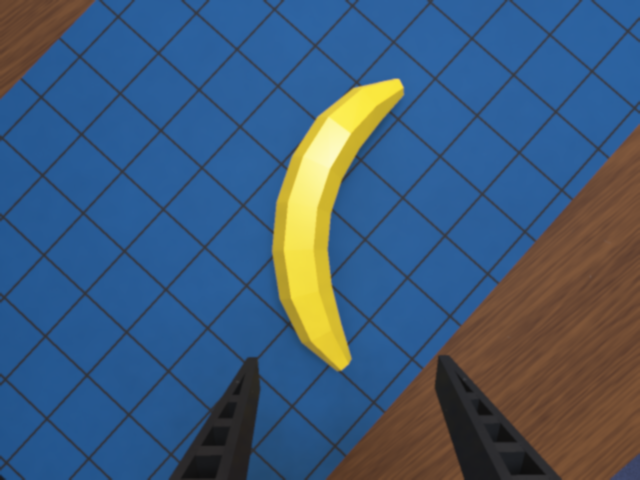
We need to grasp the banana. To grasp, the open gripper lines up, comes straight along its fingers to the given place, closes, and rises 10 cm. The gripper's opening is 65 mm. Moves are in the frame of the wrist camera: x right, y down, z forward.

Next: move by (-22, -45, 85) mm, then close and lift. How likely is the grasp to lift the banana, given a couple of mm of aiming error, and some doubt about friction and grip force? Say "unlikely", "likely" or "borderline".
borderline

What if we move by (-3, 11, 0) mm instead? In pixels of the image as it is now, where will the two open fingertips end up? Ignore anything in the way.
(250, 402) and (427, 400)

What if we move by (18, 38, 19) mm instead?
(308, 450) and (465, 449)

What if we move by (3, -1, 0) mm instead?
(266, 371) and (443, 369)

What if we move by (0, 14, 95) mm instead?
(282, 343) and (390, 342)

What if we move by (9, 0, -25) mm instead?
(275, 400) and (487, 397)

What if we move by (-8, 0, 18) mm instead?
(245, 358) and (403, 357)
